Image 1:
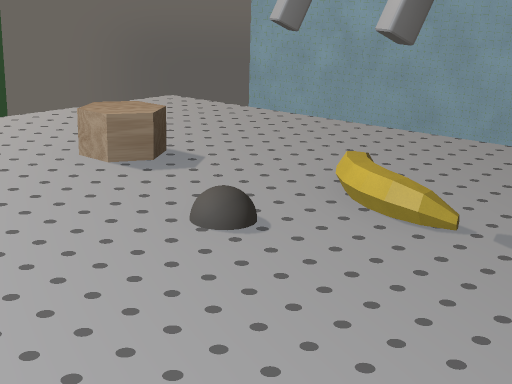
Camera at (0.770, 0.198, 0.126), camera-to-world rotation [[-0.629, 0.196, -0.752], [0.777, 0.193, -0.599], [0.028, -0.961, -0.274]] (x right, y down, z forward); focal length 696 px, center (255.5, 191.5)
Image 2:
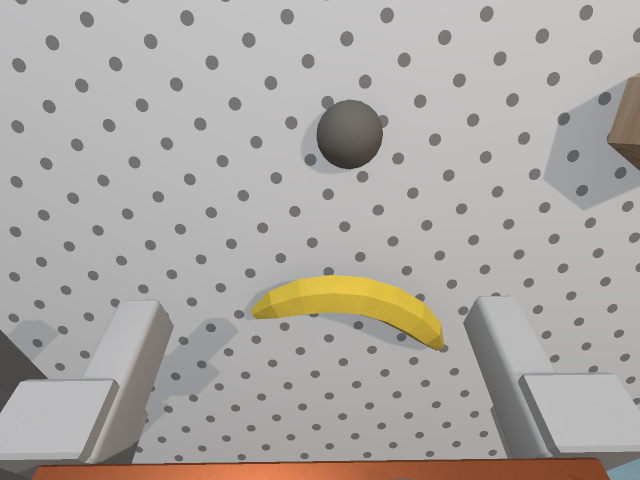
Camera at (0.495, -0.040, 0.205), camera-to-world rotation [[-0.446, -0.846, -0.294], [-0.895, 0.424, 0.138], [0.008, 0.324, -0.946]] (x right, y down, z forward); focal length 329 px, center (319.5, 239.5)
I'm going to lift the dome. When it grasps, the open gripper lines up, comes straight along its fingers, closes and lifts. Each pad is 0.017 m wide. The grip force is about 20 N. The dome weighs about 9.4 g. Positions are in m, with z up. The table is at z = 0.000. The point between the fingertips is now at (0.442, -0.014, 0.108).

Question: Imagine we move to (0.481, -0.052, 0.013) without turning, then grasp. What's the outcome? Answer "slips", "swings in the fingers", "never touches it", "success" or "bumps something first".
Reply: slips

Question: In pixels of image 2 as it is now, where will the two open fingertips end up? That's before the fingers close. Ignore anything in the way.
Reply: (258, 141) and (439, 139)

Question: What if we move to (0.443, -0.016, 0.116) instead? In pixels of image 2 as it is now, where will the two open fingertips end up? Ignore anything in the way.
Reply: (160, 321) and (485, 318)

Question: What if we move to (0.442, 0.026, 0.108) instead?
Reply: (75, 357) and (361, 353)
